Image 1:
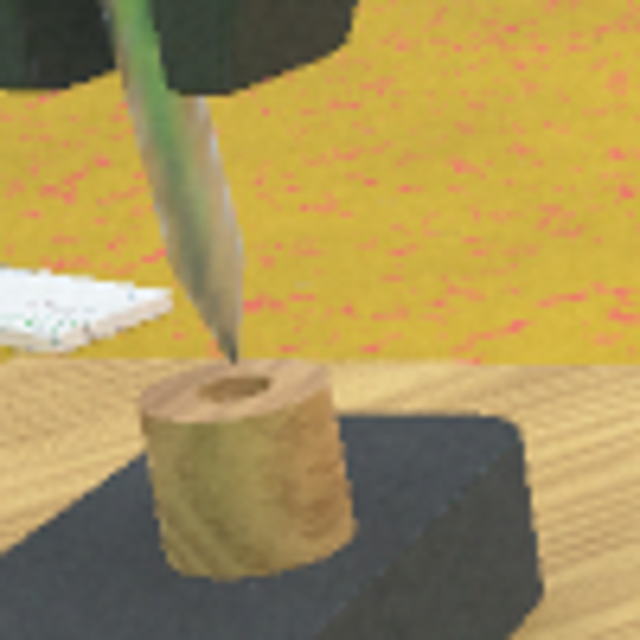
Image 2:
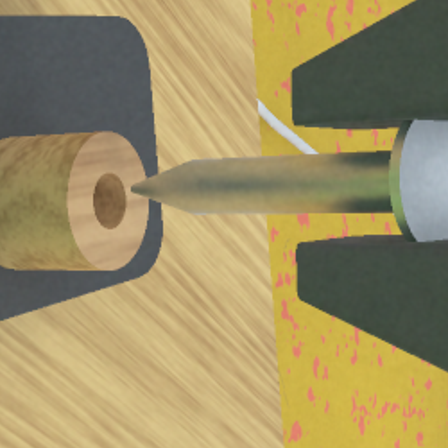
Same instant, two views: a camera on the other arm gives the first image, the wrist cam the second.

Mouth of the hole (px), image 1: [233, 388]
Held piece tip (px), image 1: [234, 361]
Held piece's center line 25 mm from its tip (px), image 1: [156, 60]
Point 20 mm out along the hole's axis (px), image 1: [189, 139]
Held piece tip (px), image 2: [133, 188]
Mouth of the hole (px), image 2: [110, 201]
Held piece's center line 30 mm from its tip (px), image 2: [380, 181]
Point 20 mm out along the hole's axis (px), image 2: [277, 197]
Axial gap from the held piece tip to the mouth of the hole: 1.4 mm
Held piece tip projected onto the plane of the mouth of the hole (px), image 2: [122, 189]
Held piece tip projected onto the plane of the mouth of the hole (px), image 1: [237, 377]
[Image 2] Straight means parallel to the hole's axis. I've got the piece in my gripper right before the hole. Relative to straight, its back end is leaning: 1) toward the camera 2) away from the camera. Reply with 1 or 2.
1
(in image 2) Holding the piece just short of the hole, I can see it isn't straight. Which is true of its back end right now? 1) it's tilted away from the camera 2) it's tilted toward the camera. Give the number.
2
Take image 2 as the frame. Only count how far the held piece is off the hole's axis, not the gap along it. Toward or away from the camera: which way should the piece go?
Toward the camera
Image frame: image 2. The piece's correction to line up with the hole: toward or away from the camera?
Toward
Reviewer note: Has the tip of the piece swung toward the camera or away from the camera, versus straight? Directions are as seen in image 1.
The tip has swung 6° away from the camera.
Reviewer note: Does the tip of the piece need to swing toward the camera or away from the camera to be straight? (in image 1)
The tip needs to swing 6° toward the camera.
